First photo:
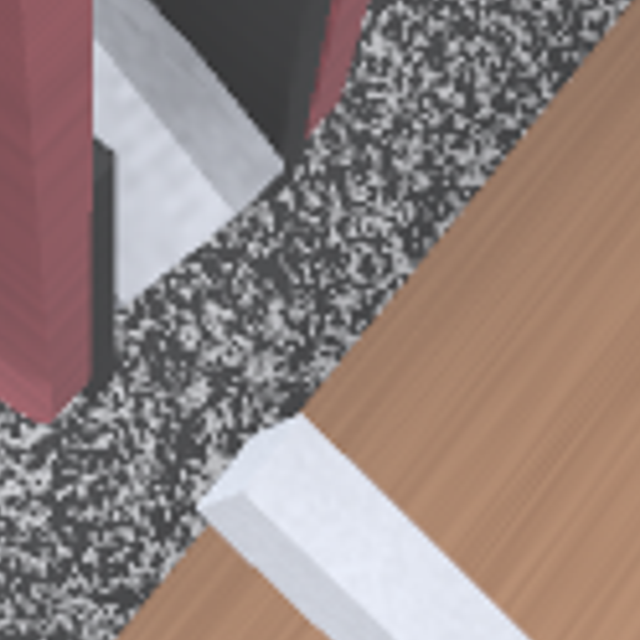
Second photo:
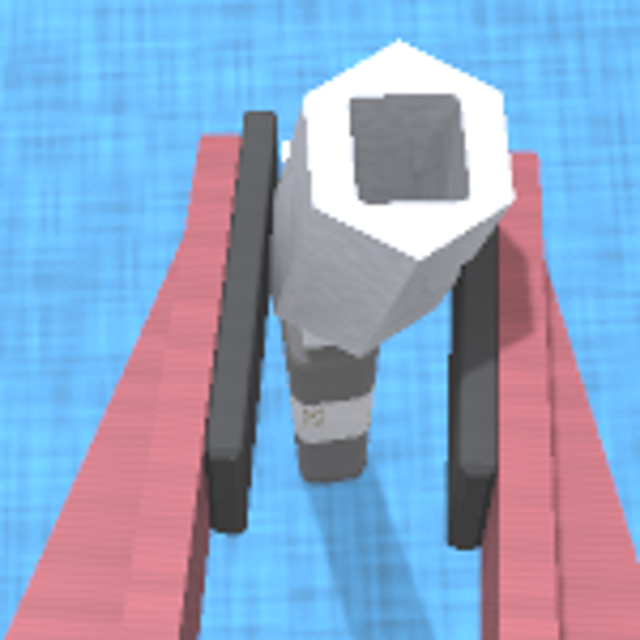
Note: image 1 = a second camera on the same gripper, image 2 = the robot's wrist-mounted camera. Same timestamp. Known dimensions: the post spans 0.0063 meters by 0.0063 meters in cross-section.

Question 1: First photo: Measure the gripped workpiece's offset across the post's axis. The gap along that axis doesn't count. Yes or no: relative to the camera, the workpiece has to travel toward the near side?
No
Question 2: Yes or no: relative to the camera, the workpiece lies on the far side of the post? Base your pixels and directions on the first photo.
No
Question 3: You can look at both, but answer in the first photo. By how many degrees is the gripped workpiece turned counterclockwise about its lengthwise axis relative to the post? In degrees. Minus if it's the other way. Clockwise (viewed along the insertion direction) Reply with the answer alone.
-4
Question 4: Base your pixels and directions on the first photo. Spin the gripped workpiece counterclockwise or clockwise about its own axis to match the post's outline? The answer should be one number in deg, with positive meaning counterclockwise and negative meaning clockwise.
4
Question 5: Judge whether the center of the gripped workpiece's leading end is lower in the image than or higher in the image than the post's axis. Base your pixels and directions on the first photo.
Higher
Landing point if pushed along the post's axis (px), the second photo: [349, 308]
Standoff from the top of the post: 12.3 mm
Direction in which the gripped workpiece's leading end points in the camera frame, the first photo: [0.63, 0.77, 0.13]
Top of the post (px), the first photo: [247, 462]
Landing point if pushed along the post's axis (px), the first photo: [349, 417]
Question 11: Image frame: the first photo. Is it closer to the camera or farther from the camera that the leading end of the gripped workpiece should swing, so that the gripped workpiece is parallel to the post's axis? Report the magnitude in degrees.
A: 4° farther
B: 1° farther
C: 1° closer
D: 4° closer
A
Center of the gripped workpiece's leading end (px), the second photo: [350, 267]
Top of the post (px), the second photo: [326, 173]
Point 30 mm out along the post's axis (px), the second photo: [324, 22]
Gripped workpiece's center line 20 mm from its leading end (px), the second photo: [397, 171]
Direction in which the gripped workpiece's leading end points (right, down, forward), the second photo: [-0.12, 0.29, 0.95]
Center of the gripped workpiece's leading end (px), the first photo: [182, 252]
